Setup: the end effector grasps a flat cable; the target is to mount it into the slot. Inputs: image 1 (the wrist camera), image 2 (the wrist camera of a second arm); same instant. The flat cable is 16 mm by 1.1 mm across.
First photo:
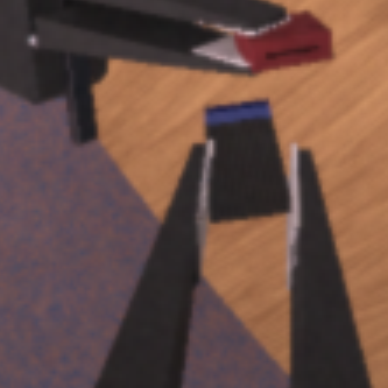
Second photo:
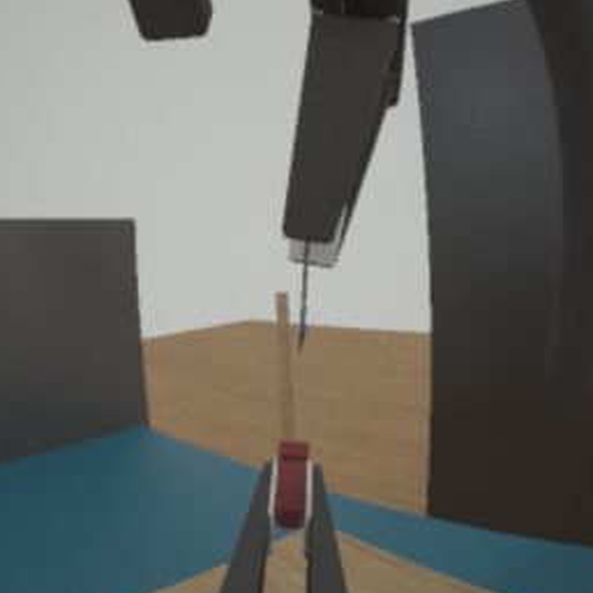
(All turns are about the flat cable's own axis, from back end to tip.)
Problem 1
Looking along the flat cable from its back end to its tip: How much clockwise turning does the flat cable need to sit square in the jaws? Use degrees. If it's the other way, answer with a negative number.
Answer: 10
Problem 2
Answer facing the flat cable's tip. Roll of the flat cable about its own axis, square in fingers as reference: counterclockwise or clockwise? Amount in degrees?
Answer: 10 degrees clockwise
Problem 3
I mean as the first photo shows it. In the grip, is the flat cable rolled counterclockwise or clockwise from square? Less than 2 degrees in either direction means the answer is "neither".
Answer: counterclockwise
